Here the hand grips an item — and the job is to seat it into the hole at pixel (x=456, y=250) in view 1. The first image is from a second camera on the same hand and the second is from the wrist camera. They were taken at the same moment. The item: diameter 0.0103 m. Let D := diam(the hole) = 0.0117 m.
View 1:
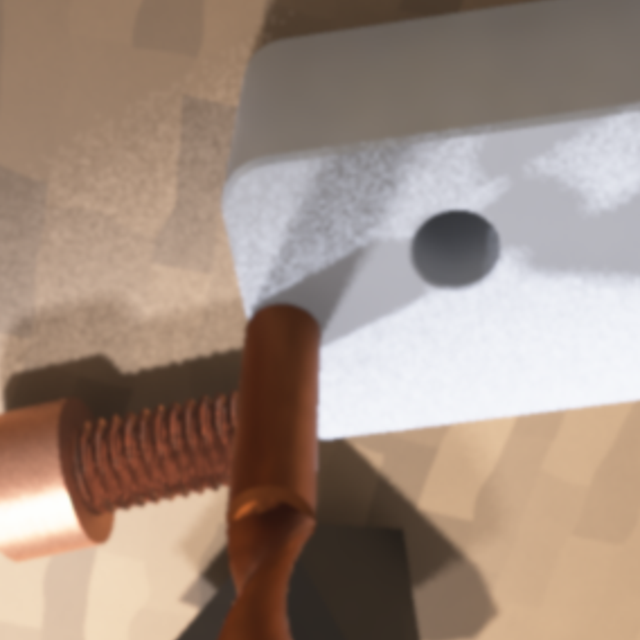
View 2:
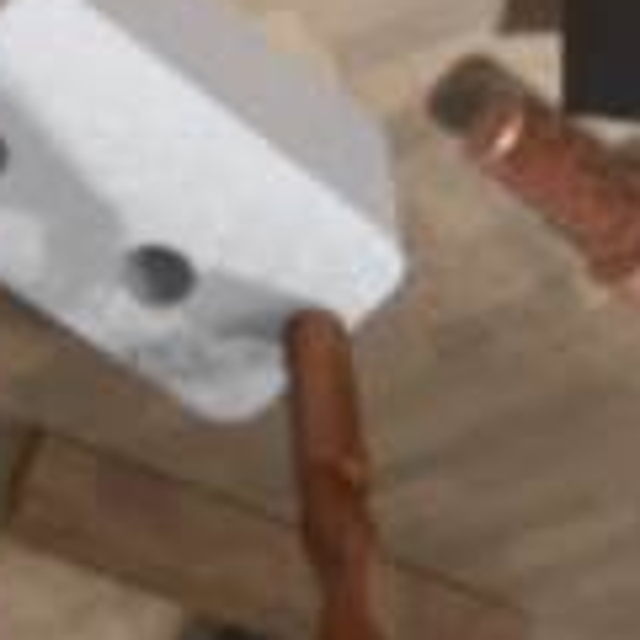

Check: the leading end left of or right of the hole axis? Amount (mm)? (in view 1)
23 mm left

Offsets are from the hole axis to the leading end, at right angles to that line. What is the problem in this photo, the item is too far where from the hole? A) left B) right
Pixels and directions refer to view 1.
A

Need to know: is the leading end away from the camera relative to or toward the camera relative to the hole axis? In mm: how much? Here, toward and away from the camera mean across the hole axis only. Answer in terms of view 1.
12 mm away

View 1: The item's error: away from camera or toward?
Away from the camera.

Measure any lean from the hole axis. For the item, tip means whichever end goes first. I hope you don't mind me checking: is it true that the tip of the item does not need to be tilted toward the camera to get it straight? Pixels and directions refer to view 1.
Yes
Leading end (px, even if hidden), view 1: (283, 330)
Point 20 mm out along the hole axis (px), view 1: (463, 332)
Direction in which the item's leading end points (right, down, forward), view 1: [0.00, -0.58, 0.81]
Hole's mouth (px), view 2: (156, 277)
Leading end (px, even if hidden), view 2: (313, 330)
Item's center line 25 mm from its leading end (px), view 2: (326, 429)
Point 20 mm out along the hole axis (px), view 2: (146, 358)
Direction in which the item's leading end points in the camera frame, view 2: [-0.14, -0.55, 0.83]
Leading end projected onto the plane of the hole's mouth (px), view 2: (313, 328)
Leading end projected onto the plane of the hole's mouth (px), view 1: (283, 328)

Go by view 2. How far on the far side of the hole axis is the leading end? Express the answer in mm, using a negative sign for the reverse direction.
9

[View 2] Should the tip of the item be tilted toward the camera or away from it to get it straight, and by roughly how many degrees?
Toward the camera, 3°

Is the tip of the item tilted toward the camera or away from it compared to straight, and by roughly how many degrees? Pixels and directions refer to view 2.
Away from the camera, 3°
